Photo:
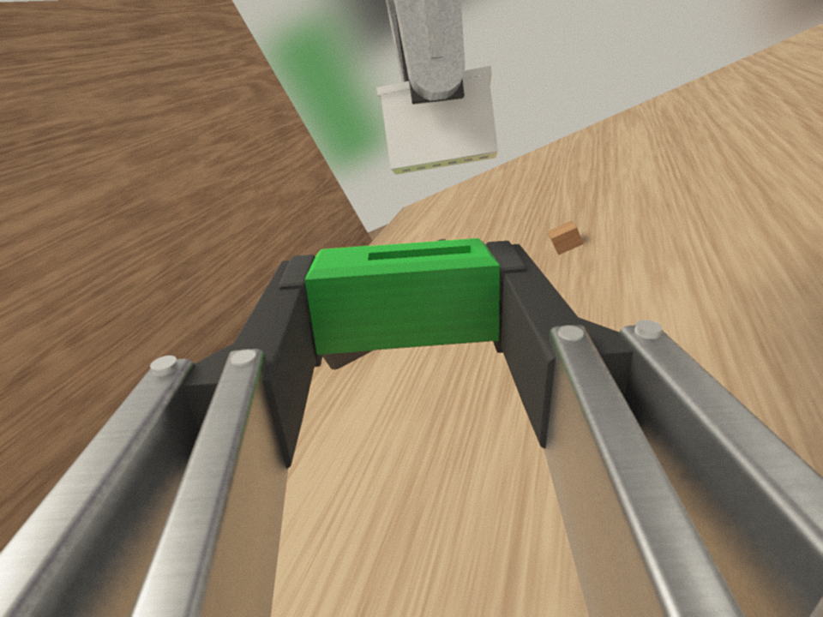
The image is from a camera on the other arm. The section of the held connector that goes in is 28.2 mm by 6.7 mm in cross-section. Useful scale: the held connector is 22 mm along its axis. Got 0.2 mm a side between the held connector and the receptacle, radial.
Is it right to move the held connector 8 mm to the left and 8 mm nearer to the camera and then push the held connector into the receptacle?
Not yet. Tilt the held connector's tail end 5 degrees to the right and 20 degrees nearer to the camera, pivoting on its leading end. Roll it 7 degrees anticlockwise, as seen from its tail end. Then make that move, and slide it straight in.
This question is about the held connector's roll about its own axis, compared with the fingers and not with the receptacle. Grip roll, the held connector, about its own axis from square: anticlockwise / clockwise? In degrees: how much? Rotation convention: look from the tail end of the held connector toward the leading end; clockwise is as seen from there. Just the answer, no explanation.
Clockwise, 10 degrees
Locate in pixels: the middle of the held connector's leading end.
(444, 164)
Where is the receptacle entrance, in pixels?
(420, 252)
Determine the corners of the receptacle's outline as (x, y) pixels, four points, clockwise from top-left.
(368, 252), (470, 245), (474, 252), (367, 260)
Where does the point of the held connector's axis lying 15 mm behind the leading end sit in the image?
(437, 107)
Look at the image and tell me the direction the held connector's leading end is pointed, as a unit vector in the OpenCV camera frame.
[0.13, 0.99, 0.06]
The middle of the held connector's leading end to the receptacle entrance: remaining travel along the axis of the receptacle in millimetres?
22 mm
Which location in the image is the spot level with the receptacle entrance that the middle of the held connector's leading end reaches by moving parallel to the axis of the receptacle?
(447, 243)
